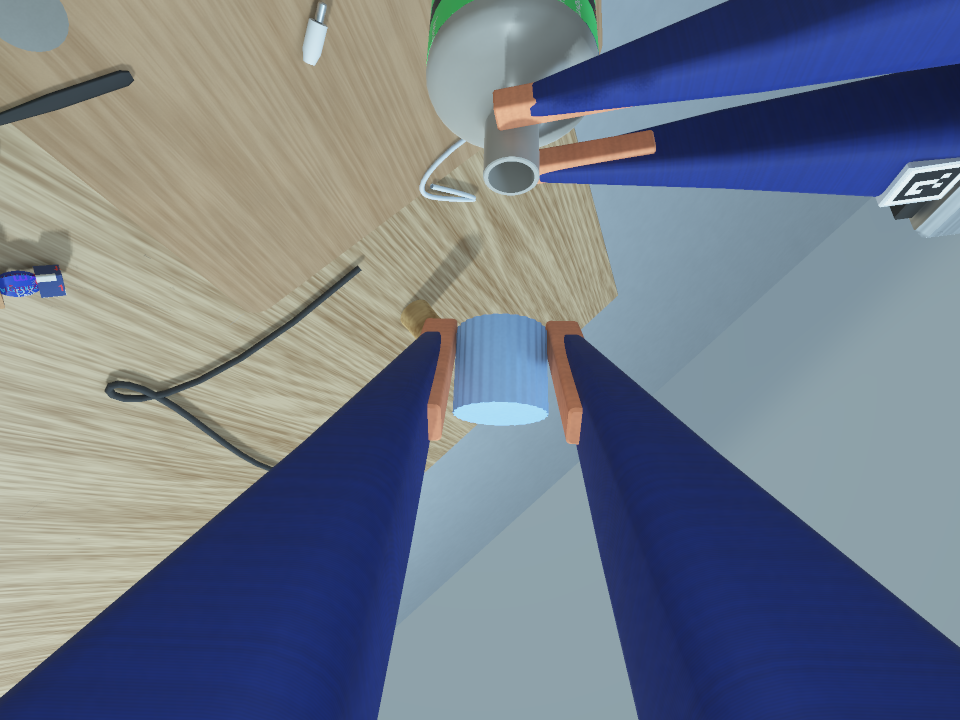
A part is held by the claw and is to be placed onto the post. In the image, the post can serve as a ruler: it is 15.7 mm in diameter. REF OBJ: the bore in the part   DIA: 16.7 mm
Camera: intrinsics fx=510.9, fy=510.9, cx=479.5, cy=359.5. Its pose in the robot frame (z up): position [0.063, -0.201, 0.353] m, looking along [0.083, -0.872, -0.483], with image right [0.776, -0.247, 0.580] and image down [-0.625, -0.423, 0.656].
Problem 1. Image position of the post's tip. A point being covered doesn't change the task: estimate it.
(511, 177)

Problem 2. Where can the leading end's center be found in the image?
(501, 332)

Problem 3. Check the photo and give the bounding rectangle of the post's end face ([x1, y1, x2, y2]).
[483, 157, 539, 196]

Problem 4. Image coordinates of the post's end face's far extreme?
(510, 196)

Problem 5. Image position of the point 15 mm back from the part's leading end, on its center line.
(500, 392)

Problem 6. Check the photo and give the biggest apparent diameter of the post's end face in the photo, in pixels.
57 px

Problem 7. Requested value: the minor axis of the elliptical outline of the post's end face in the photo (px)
38 px

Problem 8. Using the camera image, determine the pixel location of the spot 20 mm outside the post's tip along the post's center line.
(510, 239)

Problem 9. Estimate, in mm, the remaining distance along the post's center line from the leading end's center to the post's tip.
47.7 mm

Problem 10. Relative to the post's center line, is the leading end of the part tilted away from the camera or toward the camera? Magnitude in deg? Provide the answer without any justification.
0°

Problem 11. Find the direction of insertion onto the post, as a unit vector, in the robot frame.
[0.64, 0.09, -0.77]

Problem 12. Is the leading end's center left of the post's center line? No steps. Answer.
yes

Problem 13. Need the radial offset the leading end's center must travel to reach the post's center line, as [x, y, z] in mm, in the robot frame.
[1.4, -2.4, 0.9]

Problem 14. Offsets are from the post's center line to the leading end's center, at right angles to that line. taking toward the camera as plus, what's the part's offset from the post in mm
+2.0 mm

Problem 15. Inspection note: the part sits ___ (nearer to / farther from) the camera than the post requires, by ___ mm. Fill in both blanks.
Nearer to, 2.0 mm
